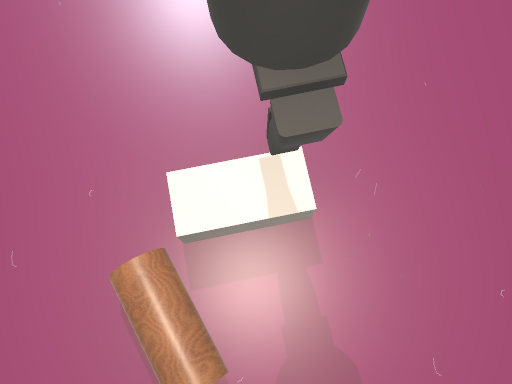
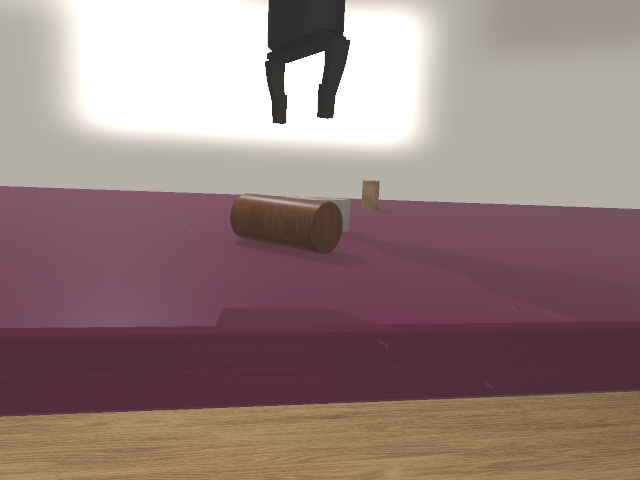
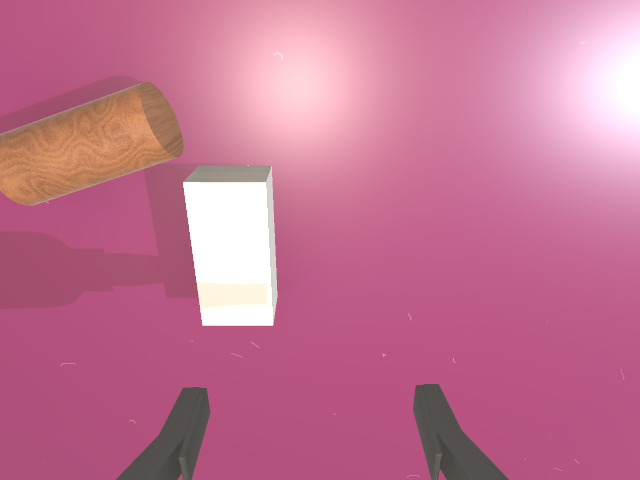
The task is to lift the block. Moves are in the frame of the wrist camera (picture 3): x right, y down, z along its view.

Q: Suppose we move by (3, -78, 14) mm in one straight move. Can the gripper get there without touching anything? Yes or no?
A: Yes

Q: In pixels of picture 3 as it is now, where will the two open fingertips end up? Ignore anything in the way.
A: (224, 183) and (412, 182)

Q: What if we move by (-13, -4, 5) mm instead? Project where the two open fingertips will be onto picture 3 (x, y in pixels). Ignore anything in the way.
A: (176, 384) and (375, 381)

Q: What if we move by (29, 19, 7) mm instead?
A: (294, 444) and (489, 441)

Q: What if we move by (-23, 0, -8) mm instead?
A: (134, 409) and (351, 406)

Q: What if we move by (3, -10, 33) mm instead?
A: (236, 347) and (403, 345)
